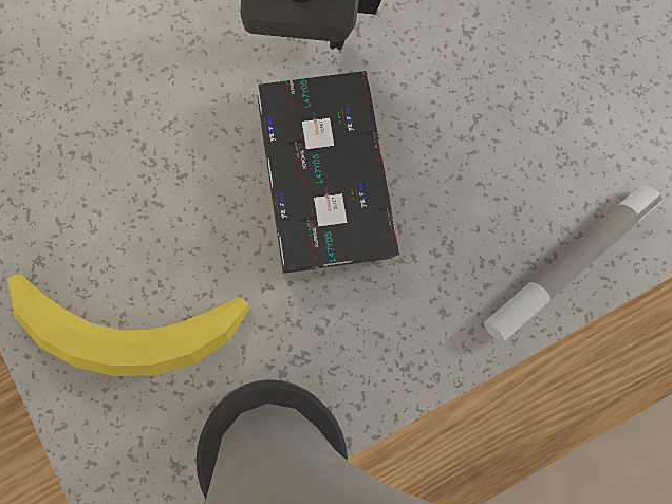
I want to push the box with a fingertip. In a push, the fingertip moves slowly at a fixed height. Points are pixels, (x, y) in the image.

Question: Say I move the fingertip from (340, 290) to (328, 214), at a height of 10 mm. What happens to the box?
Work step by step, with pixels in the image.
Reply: In the image, it goes mostly up.
The center of mass is at (324, 172).
The push's line passes through the center of mass.
Pushing up, through the center of mass, slides it with almost no turn.
Answer: It slides along with almost no turn.
